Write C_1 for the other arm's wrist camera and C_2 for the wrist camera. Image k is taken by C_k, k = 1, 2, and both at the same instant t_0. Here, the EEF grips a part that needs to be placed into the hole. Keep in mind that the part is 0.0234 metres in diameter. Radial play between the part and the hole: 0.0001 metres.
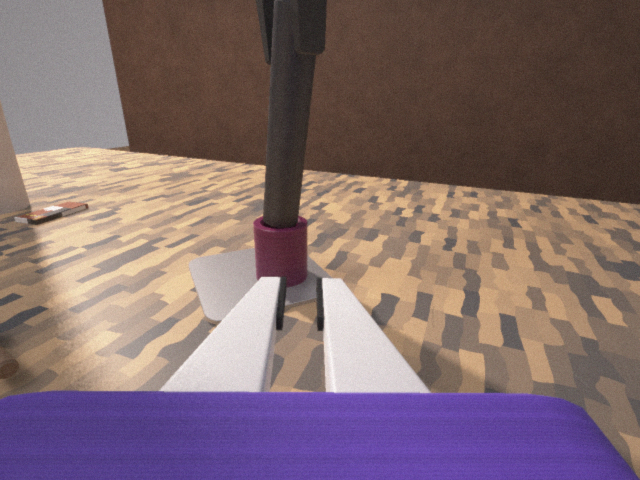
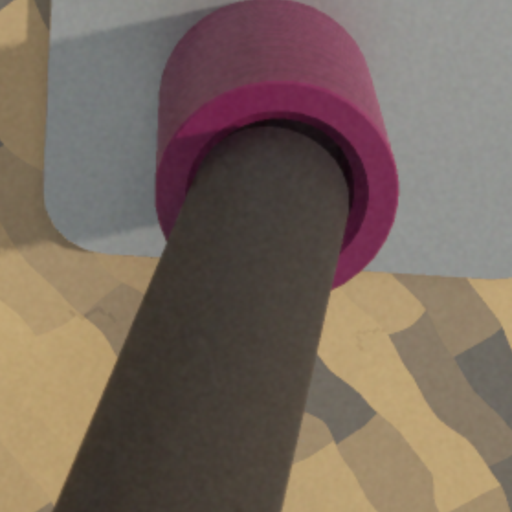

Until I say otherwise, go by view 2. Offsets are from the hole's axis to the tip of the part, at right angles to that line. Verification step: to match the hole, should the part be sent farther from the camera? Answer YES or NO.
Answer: YES

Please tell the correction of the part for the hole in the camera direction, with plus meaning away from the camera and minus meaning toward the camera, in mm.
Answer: +0.6 mm

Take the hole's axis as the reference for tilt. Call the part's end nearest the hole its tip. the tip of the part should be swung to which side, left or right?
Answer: left

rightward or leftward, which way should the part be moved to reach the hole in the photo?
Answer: rightward

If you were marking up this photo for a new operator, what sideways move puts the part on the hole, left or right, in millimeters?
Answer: Right, 1.0 mm

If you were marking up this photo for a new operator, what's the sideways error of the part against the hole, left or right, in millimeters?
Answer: Left, 1.0 mm
